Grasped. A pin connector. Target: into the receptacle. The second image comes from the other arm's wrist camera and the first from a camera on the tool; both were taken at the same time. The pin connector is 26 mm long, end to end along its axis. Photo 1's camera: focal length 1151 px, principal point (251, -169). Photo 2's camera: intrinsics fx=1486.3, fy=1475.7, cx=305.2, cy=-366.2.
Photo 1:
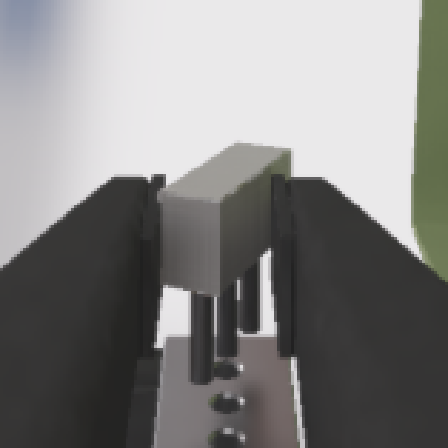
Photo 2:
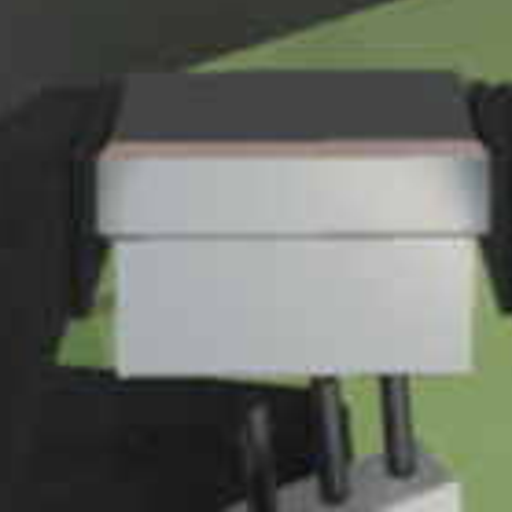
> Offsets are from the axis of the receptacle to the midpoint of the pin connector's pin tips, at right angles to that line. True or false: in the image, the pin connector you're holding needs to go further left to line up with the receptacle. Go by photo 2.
True
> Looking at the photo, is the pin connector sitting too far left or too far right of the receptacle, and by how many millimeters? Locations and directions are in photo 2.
Too far right, 3 mm
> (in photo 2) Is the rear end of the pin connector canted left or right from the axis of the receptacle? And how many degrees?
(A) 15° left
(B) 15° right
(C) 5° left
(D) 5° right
D
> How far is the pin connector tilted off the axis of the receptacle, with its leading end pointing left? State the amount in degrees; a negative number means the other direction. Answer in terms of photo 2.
5
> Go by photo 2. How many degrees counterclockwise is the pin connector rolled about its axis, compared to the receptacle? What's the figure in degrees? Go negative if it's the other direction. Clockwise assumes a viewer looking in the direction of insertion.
-25
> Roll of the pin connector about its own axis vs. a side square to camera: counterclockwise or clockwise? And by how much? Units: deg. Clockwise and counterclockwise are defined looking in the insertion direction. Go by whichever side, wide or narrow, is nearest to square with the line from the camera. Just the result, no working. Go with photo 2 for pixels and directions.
clockwise, 23°
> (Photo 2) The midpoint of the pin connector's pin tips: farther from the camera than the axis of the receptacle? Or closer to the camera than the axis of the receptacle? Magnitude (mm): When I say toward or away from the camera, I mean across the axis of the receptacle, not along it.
0 mm
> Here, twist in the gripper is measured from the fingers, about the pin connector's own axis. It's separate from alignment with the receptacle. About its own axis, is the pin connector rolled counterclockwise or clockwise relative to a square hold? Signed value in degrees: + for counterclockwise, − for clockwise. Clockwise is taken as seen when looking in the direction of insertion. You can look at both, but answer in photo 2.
-25
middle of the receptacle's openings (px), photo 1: (226, 402)
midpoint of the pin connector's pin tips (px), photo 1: (226, 353)
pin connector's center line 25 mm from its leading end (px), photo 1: (228, 172)
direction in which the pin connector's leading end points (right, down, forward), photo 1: [-0.01, 1.00, 0.02]
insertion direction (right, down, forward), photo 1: [-0.01, 1.00, 0.10]
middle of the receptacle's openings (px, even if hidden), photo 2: (294, 327)
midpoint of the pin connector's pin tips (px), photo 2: (323, 375)
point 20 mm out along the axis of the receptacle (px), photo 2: (295, 510)
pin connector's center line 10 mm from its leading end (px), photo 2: (331, 467)
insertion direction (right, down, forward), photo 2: [0.00, -1.00, -0.07]
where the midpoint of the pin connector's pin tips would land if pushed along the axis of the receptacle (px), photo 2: (323, 327)
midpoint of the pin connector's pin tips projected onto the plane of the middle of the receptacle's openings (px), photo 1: (226, 389)
